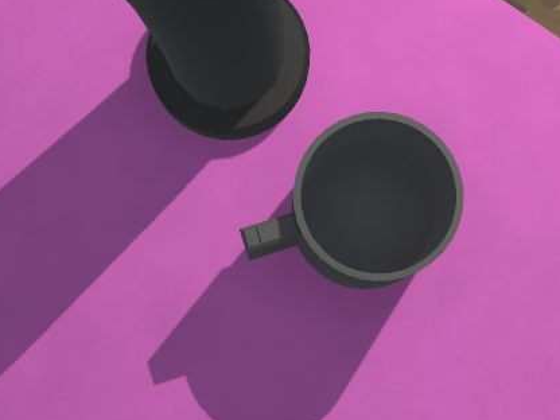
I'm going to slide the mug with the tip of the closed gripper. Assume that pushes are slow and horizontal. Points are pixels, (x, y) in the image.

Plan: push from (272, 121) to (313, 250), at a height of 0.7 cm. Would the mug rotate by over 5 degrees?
Yes

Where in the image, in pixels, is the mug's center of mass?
(358, 211)

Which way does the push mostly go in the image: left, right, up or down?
down
